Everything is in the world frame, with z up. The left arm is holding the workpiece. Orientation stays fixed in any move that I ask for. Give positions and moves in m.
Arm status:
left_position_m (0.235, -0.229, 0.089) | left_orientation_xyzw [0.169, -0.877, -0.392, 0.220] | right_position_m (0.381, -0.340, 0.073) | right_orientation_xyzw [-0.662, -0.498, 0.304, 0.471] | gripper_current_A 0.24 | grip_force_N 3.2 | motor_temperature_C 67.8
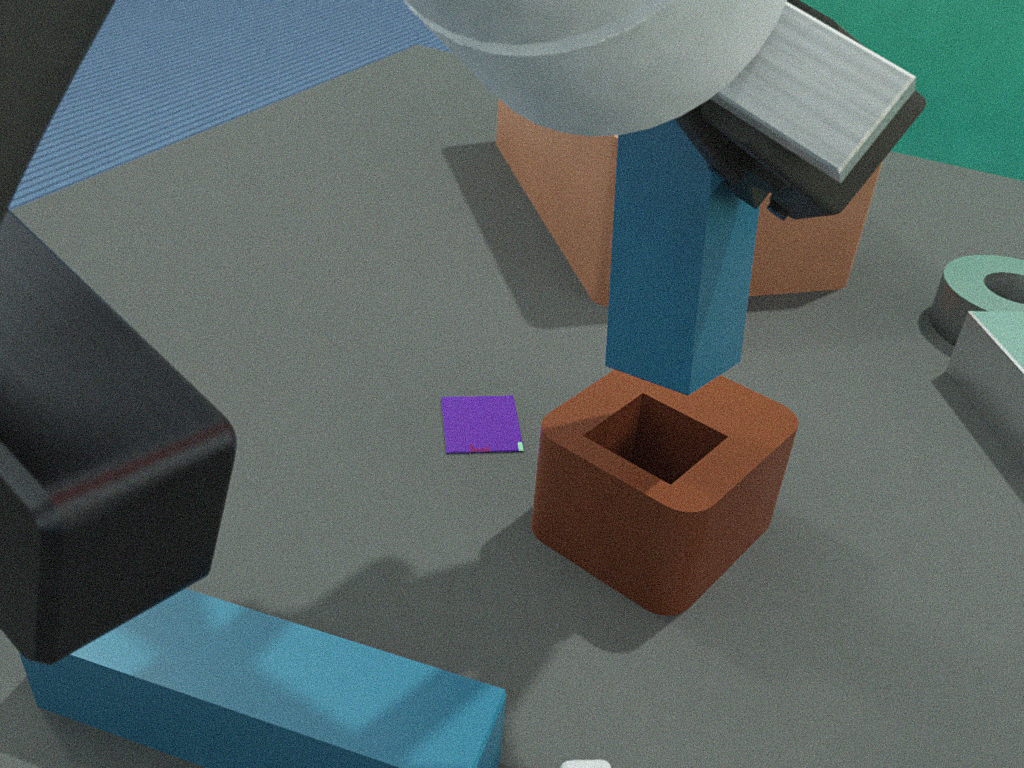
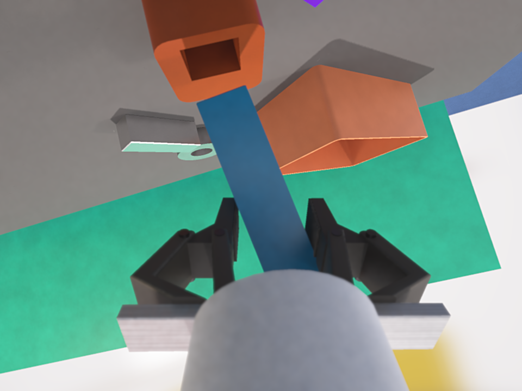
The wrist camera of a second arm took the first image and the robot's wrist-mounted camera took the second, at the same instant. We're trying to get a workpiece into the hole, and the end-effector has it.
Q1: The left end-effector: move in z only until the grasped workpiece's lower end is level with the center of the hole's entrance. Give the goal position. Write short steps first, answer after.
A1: Now at (0.235, -0.229, 0.089)
Move by (0.000, 0.000, -0.024)
x: 0.235 + 0.000 = 0.235
y: -0.229 + 0.000 = -0.229
z: 0.089 - 0.024 = 0.065
=> (0.235, -0.229, 0.065)
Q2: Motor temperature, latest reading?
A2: 67.8 C
